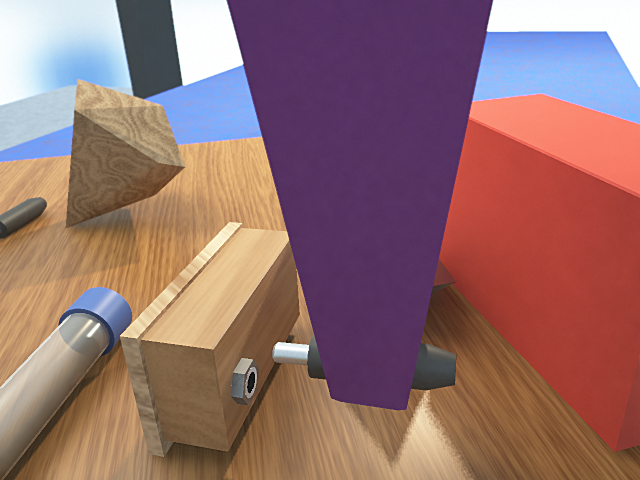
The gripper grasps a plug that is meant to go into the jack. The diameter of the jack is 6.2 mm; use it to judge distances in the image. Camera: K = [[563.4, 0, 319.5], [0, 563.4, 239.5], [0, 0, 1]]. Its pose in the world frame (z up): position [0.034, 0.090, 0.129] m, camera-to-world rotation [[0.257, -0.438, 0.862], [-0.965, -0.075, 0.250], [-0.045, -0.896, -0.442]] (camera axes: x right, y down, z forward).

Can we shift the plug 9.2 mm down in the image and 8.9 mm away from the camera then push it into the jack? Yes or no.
Yes. It's already straight, so go ahead.

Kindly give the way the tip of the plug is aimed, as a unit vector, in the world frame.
[-0.01, 1.00, -0.03]

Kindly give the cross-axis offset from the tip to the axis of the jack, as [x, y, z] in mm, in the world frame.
[0.7, 0.0, -12.8]

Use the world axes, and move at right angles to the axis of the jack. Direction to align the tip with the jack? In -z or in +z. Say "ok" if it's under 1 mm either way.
-z

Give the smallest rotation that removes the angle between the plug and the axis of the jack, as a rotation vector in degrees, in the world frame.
[2, 0, 0]
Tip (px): (274, 351)
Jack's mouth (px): (251, 382)
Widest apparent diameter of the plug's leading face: 14 px
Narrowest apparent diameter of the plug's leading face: 4 px
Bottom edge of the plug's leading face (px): (273, 359)
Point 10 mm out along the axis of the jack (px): (284, 387)
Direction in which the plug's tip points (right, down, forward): [-0.96, -0.04, 0.26]
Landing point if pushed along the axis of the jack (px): (245, 348)
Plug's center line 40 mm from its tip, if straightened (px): (422, 371)
